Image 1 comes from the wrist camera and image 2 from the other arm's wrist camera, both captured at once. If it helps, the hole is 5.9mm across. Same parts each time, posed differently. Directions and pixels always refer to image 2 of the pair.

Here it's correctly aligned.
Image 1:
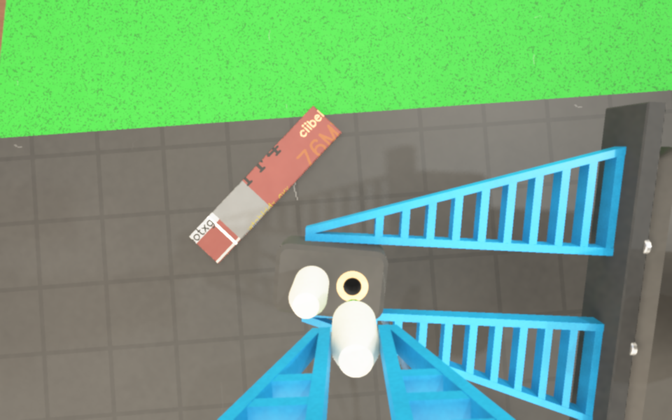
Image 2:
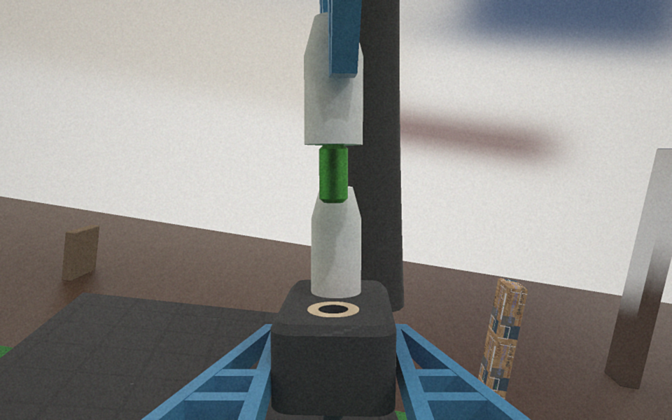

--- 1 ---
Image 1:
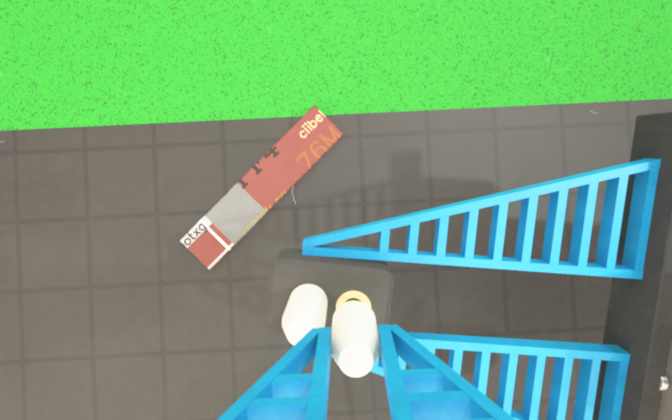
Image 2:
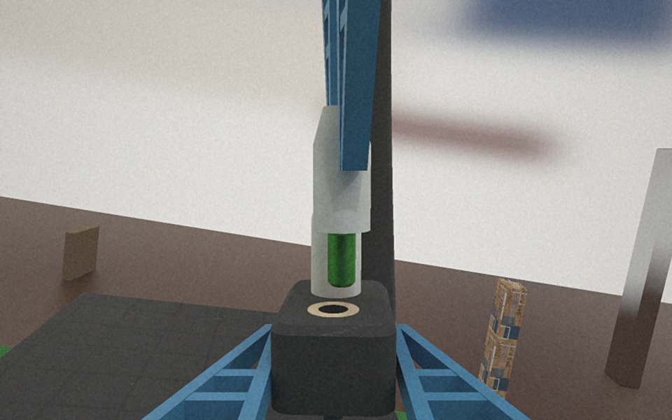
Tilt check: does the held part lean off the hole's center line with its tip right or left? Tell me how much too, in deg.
0°

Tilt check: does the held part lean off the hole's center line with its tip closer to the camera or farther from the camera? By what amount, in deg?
0°
